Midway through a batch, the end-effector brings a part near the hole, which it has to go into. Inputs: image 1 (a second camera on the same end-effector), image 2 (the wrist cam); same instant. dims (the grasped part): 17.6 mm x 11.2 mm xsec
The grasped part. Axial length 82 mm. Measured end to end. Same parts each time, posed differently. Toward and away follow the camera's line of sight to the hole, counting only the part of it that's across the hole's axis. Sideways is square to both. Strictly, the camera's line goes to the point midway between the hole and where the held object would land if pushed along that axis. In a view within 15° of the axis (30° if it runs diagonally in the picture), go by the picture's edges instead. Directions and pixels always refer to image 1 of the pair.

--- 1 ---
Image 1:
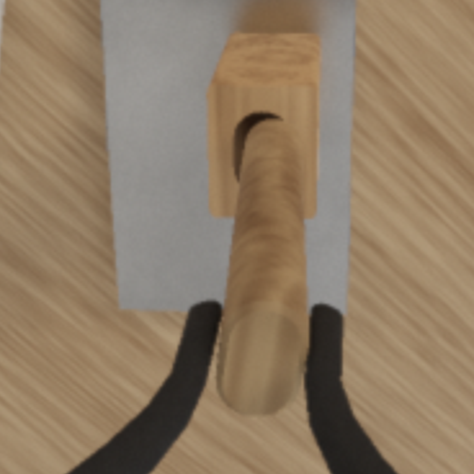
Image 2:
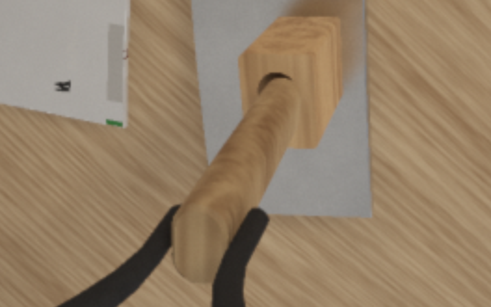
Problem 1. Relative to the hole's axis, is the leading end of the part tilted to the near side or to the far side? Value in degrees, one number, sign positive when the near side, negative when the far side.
-2
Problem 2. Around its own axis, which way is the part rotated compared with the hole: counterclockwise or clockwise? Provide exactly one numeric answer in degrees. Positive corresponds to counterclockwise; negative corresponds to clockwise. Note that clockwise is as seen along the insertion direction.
-10
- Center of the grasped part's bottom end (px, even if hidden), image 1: [270, 160]
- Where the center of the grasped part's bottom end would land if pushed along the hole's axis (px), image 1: [271, 155]
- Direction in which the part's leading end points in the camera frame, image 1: [-0.04, -0.34, 0.94]
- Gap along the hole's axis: 2.7 mm

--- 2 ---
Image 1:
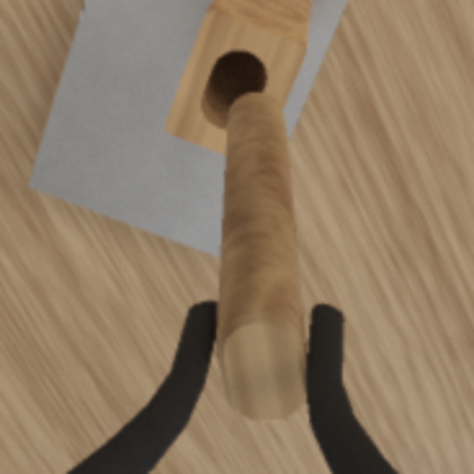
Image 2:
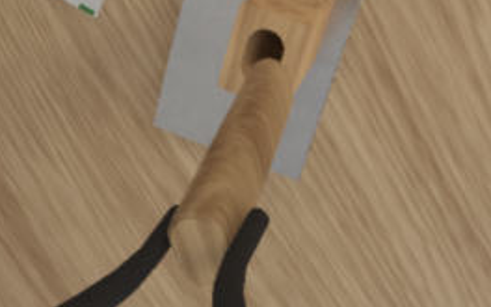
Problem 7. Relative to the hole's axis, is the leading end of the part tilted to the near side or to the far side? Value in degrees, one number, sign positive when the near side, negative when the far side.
1
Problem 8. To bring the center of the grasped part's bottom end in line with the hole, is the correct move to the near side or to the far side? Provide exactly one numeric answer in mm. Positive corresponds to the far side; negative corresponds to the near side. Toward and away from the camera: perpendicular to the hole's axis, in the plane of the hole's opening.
-3.0
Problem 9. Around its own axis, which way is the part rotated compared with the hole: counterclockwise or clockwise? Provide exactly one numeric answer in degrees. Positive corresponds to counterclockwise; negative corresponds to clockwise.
29
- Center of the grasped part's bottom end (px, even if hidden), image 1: [258, 132]
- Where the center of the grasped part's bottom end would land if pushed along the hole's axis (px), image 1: [262, 111]
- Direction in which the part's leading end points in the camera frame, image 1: [-0.07, -0.42, 0.90]
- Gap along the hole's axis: 12.2 mm

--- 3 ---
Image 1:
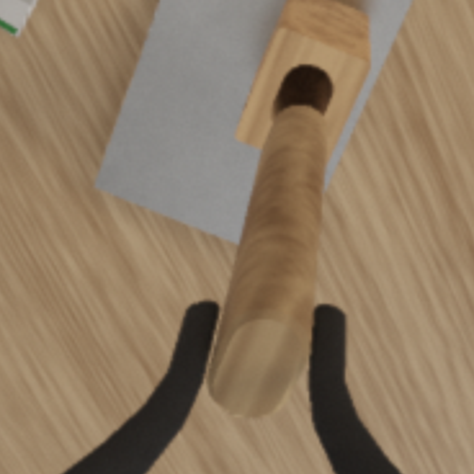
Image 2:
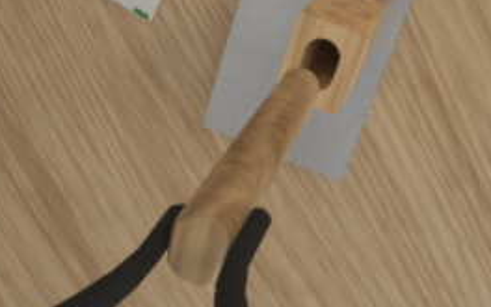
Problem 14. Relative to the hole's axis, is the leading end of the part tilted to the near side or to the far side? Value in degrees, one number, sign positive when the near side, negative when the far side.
0
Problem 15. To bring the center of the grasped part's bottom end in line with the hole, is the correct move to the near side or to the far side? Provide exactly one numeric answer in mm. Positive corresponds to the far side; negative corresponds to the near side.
0.2
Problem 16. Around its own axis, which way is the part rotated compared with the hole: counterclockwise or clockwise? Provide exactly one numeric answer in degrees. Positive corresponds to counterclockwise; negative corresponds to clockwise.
0
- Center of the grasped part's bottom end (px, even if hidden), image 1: [294, 144]
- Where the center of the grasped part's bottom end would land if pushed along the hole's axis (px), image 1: [302, 101]
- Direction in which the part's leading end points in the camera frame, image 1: [0.02, -0.38, 0.92]
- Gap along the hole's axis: 27.5 mm

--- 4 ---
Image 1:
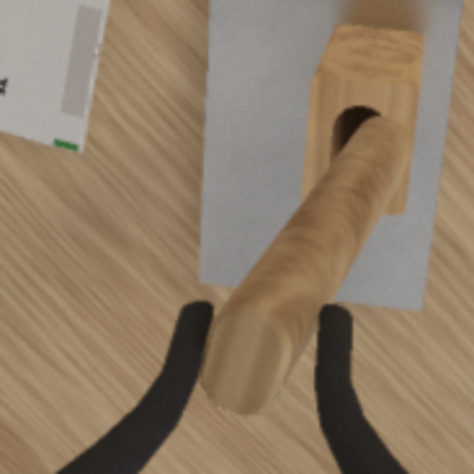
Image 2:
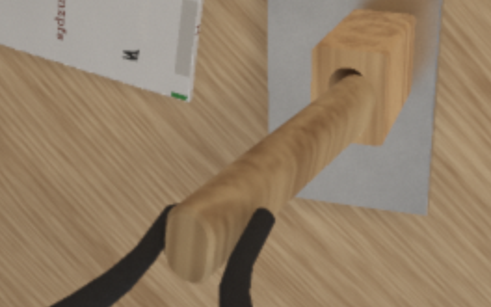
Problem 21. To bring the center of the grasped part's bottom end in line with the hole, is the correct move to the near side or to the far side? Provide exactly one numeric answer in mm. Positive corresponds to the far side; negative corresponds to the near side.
2.4
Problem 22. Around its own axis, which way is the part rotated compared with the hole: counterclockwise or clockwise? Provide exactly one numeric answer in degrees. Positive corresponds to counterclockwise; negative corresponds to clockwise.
-12
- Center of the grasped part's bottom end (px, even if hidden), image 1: [379, 156]
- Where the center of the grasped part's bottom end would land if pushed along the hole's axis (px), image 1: [382, 140]
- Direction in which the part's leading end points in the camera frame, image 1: [0.26, -0.35, 0.90]
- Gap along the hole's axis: 8.7 mm

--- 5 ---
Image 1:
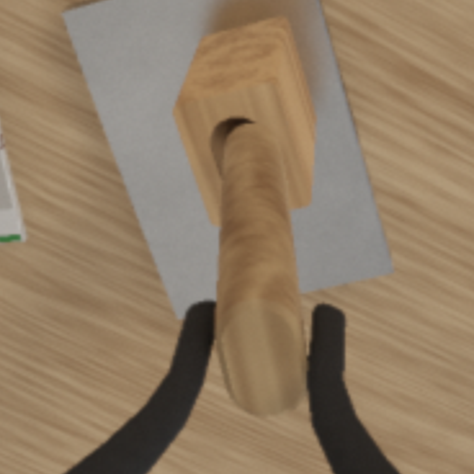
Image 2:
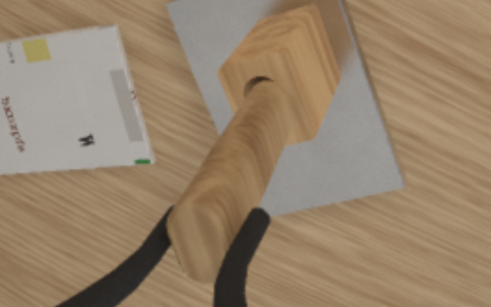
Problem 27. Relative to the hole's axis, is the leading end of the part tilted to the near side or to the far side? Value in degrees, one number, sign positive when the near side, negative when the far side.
-8
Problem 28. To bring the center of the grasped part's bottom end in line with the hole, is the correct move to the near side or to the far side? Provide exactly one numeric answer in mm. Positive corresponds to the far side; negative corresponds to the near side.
1.3
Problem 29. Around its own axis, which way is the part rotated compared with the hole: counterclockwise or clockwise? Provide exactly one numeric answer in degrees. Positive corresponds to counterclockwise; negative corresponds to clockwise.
-6
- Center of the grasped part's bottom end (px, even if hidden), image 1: [255, 163]
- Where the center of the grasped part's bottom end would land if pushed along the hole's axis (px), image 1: [257, 153]
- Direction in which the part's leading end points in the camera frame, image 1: [-0.08, -0.33, 0.94]
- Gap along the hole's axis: 4.8 mm

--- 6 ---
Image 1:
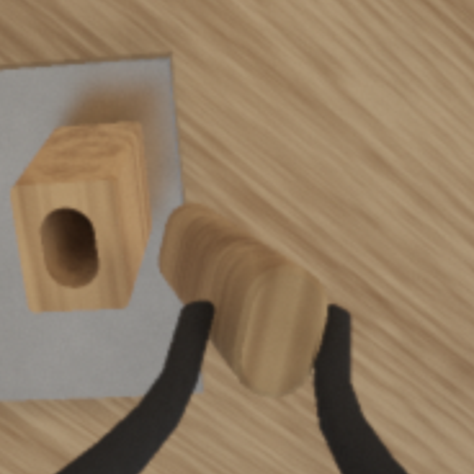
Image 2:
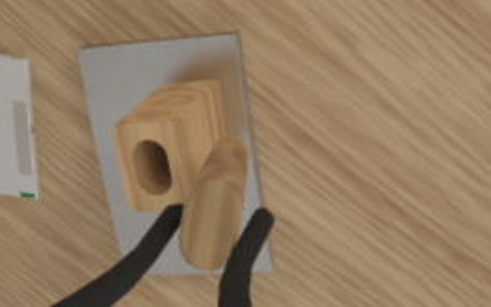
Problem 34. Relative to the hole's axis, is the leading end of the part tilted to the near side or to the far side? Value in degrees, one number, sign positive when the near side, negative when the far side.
-18
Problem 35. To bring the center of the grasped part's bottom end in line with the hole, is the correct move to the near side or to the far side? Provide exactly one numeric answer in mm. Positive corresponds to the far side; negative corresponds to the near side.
10.8
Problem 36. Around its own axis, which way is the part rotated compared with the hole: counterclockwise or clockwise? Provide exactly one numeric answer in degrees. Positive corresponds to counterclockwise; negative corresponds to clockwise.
-19
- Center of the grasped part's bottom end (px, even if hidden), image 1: [188, 244]
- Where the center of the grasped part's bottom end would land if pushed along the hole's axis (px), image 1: [189, 240]
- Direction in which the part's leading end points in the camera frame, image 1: [-0.28, -0.08, 0.96]
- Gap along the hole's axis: 2.6 mm
